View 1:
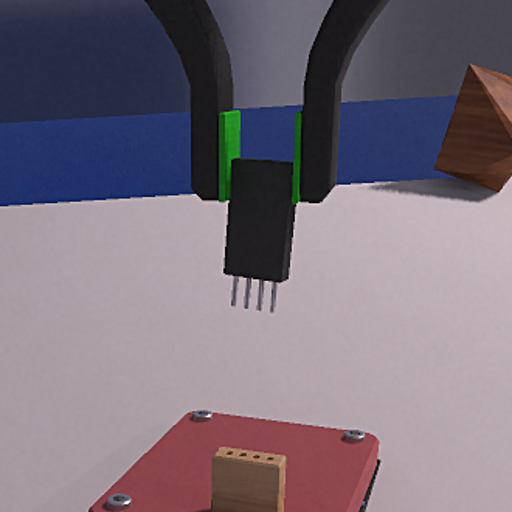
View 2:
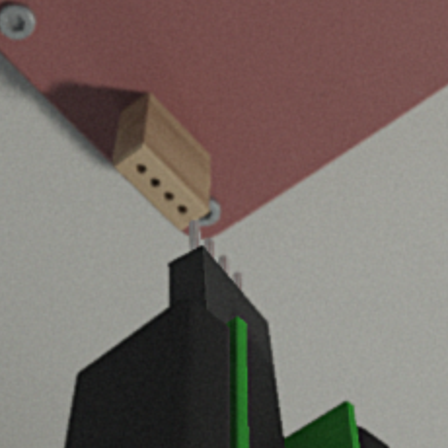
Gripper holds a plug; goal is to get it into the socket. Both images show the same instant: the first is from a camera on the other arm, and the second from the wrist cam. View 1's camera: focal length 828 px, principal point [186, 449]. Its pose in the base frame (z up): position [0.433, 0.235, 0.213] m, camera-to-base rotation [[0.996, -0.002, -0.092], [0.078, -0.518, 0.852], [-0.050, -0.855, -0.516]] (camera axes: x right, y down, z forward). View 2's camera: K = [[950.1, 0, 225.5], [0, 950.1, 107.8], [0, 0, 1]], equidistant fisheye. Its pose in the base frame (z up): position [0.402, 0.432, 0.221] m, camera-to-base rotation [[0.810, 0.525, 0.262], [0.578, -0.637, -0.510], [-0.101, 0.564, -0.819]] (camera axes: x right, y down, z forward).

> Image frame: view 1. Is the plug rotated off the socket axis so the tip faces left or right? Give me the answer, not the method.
left
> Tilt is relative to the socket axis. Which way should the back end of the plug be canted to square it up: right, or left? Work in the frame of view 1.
It should be canted left.
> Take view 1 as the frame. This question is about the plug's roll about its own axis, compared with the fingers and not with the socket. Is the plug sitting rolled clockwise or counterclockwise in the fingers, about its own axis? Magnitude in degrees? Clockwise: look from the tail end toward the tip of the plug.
clockwise, 12°
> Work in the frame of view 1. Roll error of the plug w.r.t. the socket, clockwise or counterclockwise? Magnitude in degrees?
clockwise, 7°
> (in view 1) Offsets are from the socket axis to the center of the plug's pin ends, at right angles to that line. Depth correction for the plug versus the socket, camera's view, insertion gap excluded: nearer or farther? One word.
nearer
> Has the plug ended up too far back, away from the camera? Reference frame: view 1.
Yes
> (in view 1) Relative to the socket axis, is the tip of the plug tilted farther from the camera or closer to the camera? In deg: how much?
closer, 1°
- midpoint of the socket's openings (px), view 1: [249, 455]
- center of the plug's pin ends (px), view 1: [253, 308]
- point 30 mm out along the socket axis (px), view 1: [254, 290]
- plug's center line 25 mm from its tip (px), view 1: [265, 164]
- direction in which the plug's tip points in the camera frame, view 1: [-0.05, 0.92, 0.39]
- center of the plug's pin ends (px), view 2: [216, 250]
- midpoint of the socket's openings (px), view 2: [161, 189]
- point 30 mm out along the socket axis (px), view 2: [146, 367]
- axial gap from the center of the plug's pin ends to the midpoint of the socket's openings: 0.0240 m
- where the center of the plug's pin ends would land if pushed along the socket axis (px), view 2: [216, 121]
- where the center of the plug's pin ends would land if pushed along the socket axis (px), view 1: [249, 430]
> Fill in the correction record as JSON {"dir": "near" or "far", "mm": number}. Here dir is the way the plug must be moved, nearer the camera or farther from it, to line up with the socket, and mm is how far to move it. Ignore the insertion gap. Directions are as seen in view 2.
{"dir": "far", "mm": 10.0}
